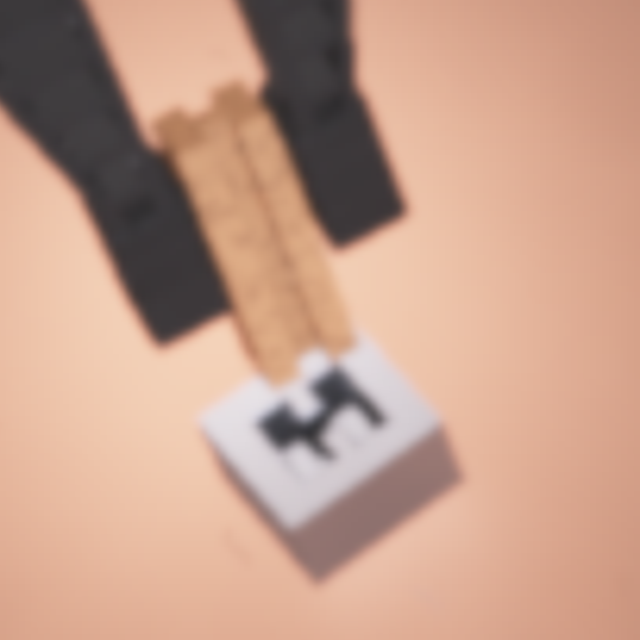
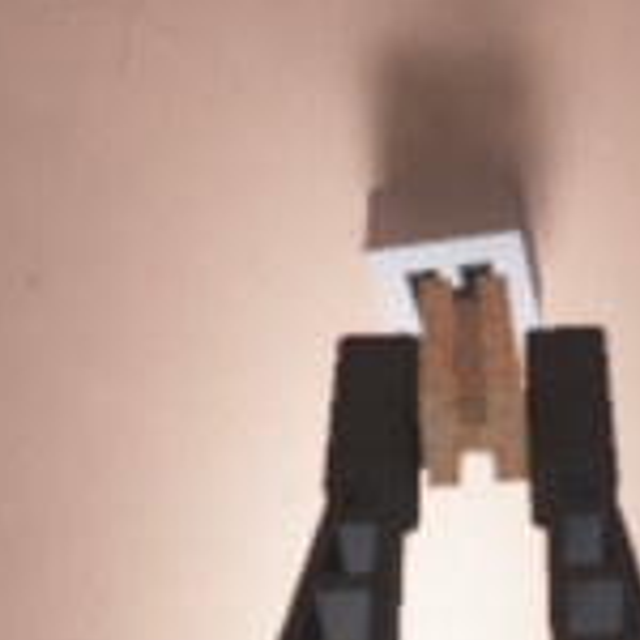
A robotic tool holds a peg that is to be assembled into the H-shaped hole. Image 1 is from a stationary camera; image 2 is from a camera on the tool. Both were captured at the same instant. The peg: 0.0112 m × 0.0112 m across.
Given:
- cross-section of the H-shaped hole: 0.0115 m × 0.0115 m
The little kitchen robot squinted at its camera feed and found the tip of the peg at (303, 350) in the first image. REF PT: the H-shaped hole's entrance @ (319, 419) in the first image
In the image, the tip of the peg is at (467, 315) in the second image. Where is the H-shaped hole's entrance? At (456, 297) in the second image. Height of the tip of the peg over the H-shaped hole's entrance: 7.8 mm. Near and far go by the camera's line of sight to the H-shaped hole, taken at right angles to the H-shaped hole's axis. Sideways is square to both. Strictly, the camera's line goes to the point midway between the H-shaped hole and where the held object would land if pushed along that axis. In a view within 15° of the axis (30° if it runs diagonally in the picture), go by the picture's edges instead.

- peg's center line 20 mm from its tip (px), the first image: (248, 214)
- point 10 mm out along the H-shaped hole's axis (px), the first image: (300, 373)
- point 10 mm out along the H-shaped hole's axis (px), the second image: (455, 351)
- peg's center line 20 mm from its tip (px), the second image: (471, 383)
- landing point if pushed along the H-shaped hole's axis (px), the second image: (467, 274)
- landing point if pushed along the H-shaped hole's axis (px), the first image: (318, 386)

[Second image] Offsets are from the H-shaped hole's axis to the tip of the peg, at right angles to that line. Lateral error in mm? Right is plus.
1.5 mm

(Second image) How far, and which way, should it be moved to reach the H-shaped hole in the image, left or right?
1.5 mm left

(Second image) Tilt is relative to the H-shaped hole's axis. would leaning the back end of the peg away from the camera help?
yes

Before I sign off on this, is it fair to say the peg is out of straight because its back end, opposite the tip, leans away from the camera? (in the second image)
No

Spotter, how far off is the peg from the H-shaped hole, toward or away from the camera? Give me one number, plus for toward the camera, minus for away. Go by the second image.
+4.5 mm

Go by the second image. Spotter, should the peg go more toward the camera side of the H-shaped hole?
No
